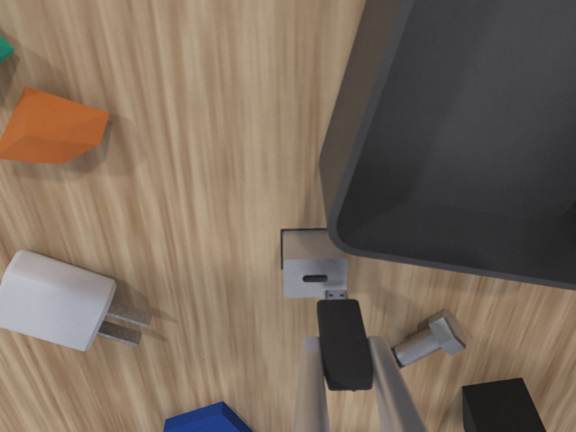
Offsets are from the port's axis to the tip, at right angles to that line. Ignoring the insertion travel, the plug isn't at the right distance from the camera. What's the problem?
It's too far from the camera.
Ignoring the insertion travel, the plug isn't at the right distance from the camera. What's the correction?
Bring it closer to the camera.
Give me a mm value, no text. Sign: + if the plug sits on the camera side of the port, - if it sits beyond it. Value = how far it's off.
-5.2
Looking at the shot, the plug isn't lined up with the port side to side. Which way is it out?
Right
